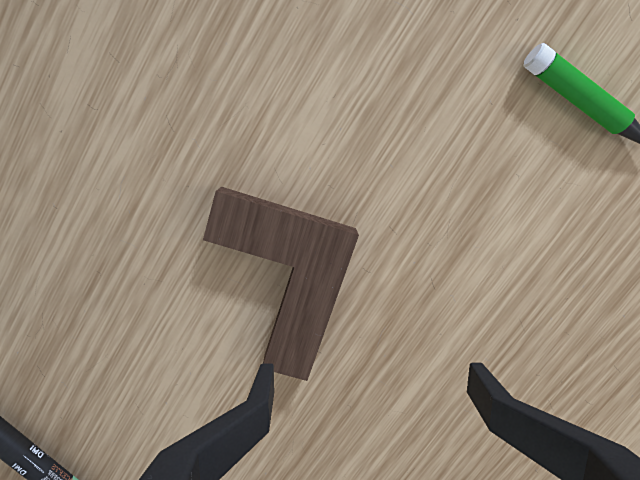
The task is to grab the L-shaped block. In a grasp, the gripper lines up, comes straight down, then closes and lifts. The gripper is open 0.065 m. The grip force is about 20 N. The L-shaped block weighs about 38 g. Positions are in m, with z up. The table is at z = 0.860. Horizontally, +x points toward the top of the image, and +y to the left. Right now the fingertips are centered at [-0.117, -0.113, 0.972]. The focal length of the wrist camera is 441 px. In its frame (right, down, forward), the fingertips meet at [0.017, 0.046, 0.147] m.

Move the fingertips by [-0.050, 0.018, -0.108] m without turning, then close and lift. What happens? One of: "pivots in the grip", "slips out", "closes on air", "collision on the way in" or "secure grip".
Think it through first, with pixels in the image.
Open fingertips: [260, 351] and [368, 351]
Their height above the table: 0.004 m
Way in: clear.
The fingers overlap it by 0.012 m from their tips.
Width at the pads: 0.028 m
Once gripped, the pads press on it about 5° from head-on.
Weight: about 38 g
Center of mass: [291, 274], 0.051 m horizontally from the middle of where it's gripped
The pads can hold that.
Answer: secure grip

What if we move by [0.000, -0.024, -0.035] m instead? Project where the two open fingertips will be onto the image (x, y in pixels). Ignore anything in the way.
[339, 329] and [496, 329]

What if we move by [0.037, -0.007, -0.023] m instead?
[296, 251] and [475, 252]

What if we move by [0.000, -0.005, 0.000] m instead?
[287, 379] and [481, 378]

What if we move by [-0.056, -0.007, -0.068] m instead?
[300, 399] and [426, 399]

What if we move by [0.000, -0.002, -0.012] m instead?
[282, 359] and [461, 359]

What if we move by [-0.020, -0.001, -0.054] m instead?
[285, 351] and [425, 350]

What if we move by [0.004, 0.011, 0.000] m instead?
[239, 369] and [435, 368]
